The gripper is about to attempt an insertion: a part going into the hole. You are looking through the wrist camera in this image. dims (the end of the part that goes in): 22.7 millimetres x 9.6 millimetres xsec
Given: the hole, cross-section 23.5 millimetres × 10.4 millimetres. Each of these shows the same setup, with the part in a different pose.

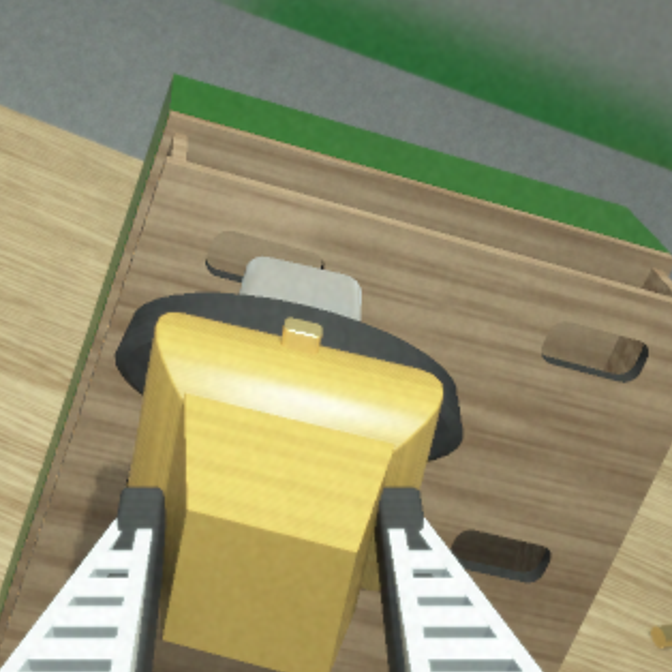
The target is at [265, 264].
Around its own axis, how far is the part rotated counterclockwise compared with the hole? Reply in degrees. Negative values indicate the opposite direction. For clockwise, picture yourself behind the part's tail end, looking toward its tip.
8
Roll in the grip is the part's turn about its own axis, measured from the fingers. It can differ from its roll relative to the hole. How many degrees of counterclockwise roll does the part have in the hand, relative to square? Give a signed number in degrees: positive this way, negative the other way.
-11
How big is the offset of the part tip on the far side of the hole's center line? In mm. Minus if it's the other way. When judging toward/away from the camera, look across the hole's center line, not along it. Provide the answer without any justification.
2.8
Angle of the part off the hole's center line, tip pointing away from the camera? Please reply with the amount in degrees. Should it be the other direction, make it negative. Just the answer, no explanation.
5

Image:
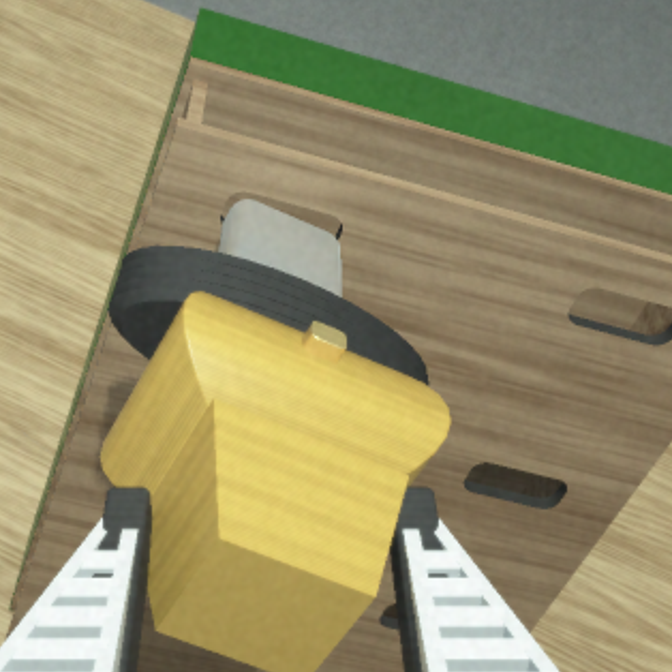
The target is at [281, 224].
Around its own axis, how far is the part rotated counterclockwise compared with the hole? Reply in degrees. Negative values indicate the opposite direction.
-8
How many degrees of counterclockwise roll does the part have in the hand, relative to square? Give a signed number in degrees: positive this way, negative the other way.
-26
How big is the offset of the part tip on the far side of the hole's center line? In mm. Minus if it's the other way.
-0.2
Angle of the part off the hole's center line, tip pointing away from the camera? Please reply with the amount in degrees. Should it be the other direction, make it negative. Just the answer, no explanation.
2

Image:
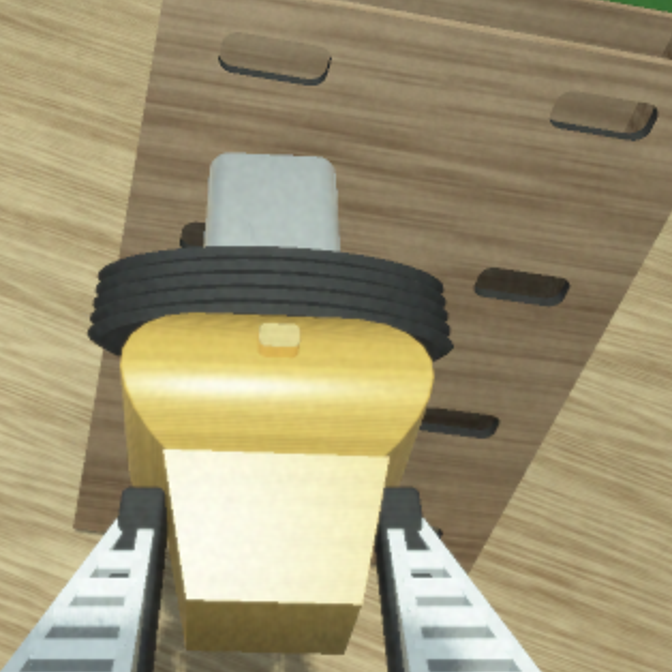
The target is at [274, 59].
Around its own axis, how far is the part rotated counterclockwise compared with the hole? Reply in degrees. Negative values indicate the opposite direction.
8
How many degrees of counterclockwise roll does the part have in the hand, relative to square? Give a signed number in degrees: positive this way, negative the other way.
-4
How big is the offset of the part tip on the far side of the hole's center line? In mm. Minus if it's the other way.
3.8
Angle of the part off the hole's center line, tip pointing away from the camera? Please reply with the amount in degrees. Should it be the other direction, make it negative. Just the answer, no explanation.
-9

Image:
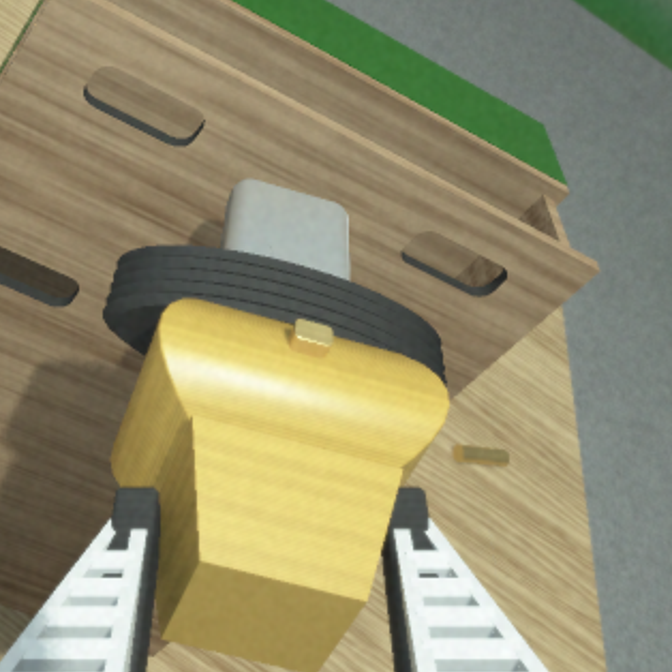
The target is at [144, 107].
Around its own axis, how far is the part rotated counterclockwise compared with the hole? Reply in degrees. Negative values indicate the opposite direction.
15
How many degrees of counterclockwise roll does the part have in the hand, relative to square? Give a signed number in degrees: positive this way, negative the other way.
-17
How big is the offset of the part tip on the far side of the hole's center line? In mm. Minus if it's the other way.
12.4
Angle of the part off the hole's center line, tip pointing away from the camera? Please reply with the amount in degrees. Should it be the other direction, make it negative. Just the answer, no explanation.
0

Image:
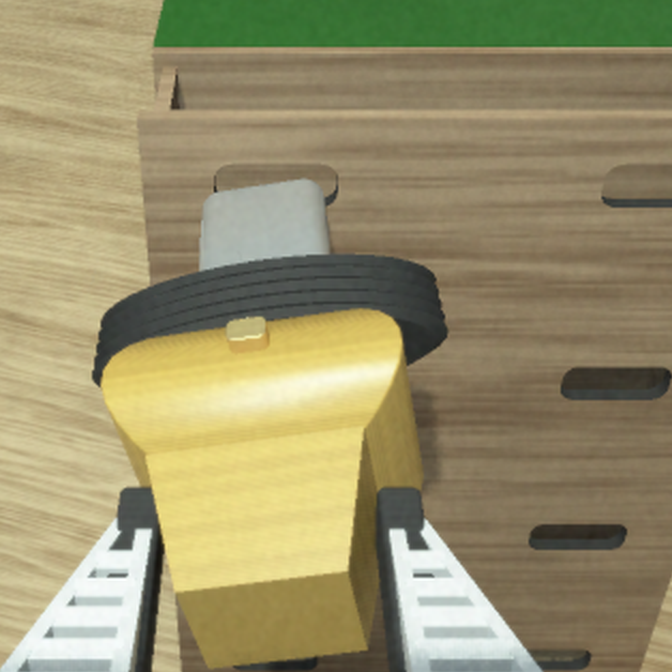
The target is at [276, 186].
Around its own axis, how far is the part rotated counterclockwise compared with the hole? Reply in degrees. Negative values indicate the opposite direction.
10
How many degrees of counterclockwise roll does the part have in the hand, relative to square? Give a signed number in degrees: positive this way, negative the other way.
10
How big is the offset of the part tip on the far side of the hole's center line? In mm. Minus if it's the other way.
1.6
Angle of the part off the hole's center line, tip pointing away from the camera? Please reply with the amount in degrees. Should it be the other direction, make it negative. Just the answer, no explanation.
-3

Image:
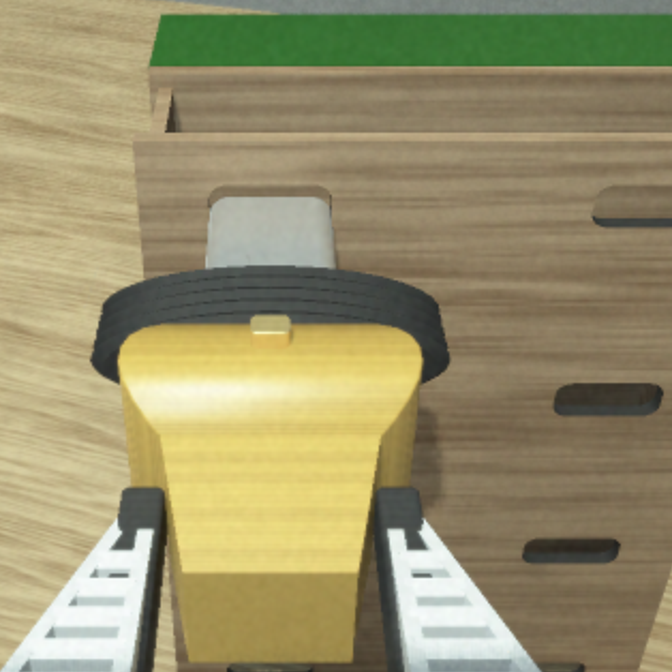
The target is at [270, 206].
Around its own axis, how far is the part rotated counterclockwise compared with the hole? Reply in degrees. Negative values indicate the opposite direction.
0
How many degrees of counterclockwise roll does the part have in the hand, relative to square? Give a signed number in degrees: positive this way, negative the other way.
0
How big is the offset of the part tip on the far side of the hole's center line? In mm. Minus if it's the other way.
0.0
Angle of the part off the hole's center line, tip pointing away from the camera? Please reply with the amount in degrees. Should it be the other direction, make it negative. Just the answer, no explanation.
0

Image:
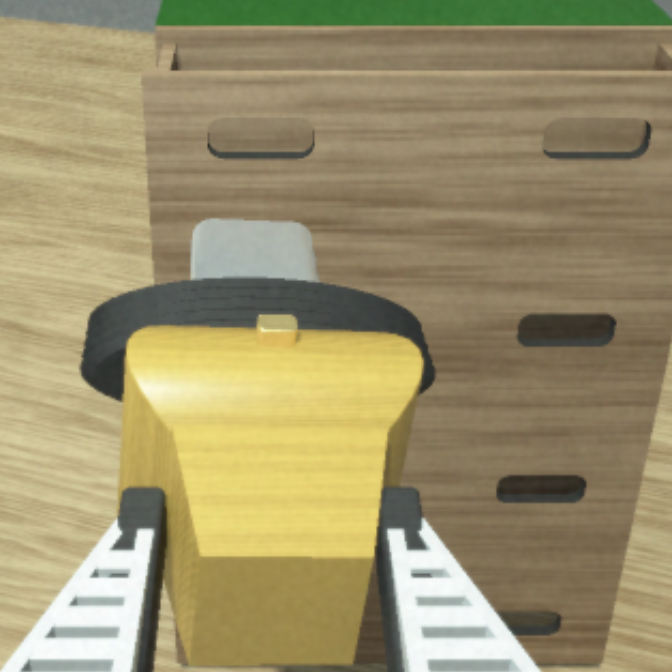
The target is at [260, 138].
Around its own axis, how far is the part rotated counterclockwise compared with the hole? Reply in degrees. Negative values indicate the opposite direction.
-6
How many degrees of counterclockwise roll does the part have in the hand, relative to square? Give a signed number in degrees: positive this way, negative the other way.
-6
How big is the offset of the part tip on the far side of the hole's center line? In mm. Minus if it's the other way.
4.8
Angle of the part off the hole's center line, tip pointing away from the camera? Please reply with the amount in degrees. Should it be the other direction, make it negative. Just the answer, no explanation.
2

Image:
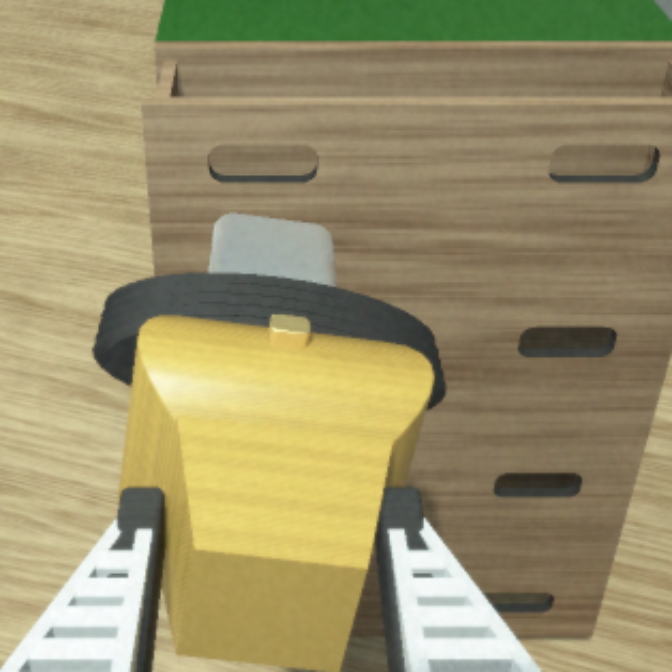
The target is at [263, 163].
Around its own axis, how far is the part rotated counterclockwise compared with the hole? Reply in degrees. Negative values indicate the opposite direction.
-9
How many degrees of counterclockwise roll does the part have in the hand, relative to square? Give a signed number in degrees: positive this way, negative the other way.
-9
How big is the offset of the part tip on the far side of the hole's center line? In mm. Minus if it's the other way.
-0.9
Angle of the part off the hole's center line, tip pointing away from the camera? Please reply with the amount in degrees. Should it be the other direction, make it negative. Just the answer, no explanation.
5
